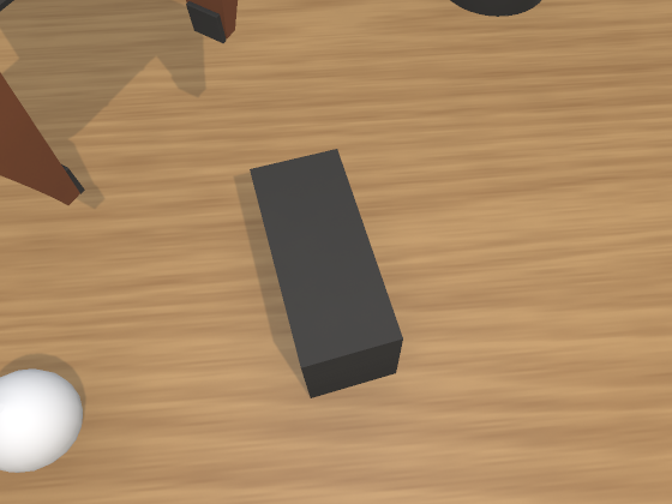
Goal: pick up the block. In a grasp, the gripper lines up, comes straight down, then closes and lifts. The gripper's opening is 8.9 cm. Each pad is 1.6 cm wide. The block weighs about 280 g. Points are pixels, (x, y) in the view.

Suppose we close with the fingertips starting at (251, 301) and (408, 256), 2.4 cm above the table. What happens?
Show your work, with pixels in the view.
Way in: clear.
The fingers overlap it by 3.3 cm from their tips.
Width at the pads: 4.7 cm
Once gripped, the pads press on it head-on.
Weight: about 280 g
Center of mass: (324, 272), 0.3 cm horizontally from the middle of where it's gripped
The pads can hold that.
Answer: It's held firmly, and lifts cleanly.
